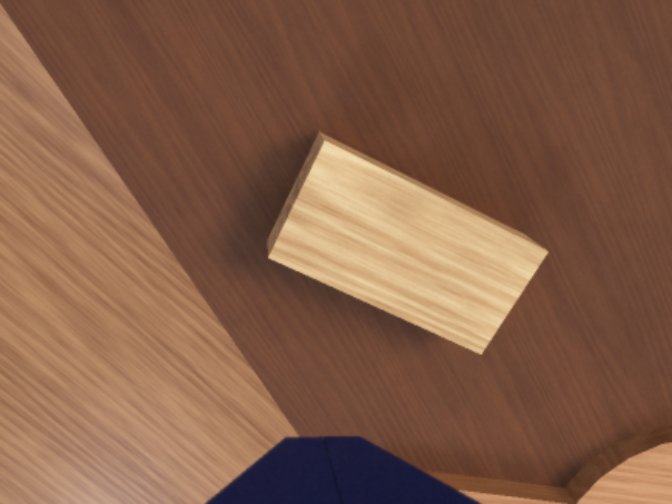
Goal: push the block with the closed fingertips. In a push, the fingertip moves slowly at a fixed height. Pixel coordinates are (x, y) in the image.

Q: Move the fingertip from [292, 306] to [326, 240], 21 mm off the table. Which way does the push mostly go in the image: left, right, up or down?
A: up

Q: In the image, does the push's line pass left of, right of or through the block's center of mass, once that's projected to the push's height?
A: Left of it

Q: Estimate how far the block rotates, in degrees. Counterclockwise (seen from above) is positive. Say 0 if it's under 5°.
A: -20
